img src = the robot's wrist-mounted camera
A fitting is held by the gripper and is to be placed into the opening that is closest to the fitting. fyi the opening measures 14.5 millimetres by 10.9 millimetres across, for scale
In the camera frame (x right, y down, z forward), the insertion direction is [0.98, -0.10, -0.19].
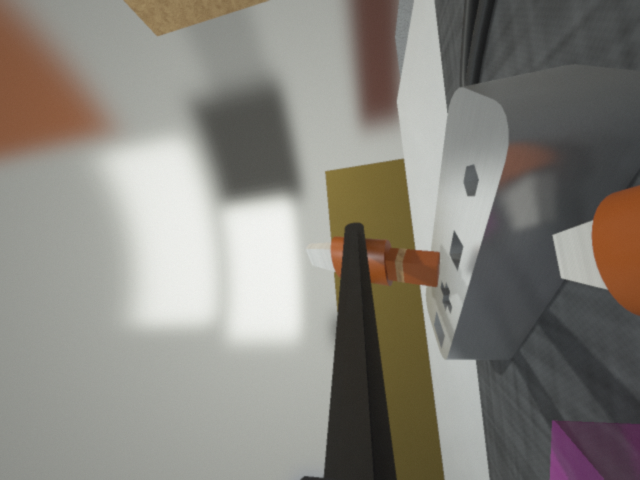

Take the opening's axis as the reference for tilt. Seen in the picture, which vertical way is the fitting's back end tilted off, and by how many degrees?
Up, 11°
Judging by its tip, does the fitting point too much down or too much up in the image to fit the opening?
down
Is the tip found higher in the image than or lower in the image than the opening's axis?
Lower
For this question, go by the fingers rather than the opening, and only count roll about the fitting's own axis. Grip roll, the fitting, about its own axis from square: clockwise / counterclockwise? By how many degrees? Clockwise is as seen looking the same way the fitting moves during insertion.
Clockwise, 5°
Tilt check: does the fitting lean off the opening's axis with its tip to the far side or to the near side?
Near side
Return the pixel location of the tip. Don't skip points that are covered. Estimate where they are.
[438, 269]
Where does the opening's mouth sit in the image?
[455, 250]
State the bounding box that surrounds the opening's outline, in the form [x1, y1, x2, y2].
[449, 229, 463, 271]
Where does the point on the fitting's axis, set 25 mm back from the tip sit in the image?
[381, 262]
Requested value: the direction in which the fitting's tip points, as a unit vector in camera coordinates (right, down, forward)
[0.86, 0.07, -0.51]
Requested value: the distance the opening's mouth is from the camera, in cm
11.6 cm
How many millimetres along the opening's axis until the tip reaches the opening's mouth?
7.6 mm
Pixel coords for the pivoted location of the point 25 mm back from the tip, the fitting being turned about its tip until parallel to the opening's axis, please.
[379, 274]
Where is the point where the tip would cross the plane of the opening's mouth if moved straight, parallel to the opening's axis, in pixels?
[457, 268]
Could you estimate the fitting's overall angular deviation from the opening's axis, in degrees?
22°
